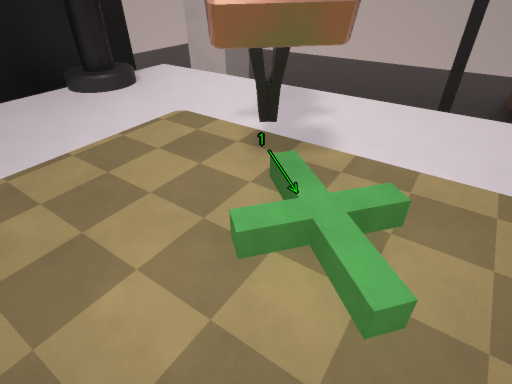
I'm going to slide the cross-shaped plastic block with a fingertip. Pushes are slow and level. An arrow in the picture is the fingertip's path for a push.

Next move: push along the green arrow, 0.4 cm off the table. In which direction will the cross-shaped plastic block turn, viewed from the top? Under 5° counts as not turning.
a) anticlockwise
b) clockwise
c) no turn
c
